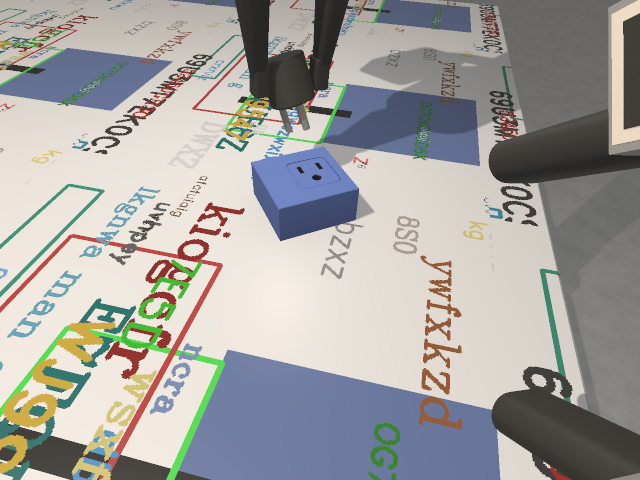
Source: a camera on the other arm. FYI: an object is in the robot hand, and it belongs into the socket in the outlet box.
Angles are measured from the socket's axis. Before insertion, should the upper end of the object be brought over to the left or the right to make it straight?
right

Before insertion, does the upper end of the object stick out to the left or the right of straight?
left

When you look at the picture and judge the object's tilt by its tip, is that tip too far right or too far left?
The tip is too far right.

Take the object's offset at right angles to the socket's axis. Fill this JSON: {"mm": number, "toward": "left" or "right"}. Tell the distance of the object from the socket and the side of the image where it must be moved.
{"mm": 7.6, "toward": "right"}

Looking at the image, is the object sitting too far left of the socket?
Yes

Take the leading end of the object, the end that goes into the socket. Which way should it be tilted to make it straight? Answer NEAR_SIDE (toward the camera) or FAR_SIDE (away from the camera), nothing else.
FAR_SIDE

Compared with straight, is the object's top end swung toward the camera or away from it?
The top end is swung away from the camera.

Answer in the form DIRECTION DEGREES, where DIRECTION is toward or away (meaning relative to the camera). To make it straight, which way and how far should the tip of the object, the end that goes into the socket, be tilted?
away 14

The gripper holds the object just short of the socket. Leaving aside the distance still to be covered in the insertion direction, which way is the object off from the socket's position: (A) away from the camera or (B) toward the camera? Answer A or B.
A

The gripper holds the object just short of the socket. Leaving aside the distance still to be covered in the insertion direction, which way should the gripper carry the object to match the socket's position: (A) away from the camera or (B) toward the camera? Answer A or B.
B

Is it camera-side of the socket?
No.
